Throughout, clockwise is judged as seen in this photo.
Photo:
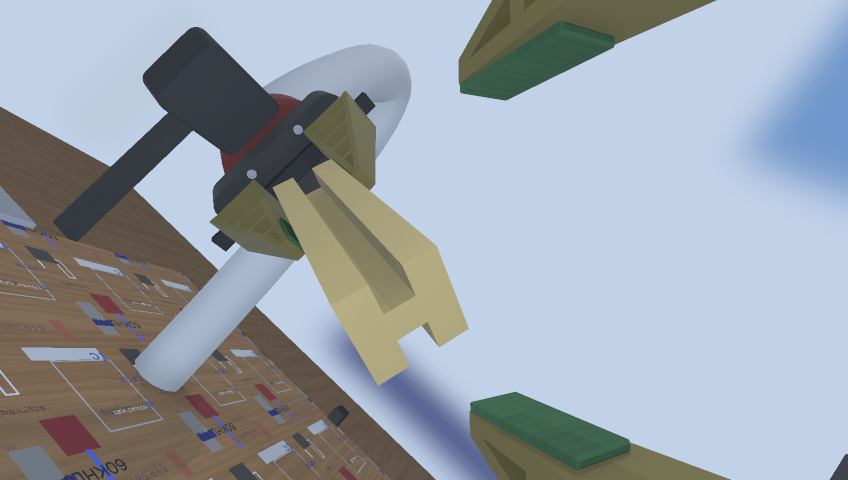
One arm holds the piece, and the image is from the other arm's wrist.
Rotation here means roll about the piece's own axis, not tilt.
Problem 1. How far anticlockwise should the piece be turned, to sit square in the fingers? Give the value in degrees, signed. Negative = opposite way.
18

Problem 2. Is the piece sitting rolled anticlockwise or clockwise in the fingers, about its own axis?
Clockwise
